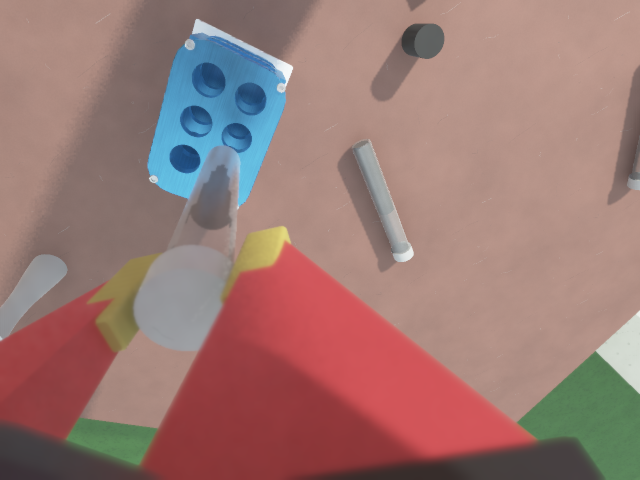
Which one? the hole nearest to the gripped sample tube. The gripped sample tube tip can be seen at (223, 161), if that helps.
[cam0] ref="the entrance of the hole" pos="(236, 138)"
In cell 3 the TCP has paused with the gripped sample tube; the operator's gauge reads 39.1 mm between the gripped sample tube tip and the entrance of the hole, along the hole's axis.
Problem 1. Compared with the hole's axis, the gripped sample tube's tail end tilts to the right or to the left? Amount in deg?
Right, 1°
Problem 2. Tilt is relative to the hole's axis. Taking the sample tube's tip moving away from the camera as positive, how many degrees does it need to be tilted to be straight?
-5°
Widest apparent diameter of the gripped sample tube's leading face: 31 px
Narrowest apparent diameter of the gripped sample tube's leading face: 29 px
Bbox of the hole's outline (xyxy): [221, 122, 252, 152]
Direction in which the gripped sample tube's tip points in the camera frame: [-0.18, -0.43, 0.89]
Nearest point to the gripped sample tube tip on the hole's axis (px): (232, 161)
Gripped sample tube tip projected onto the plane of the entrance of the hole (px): (229, 138)
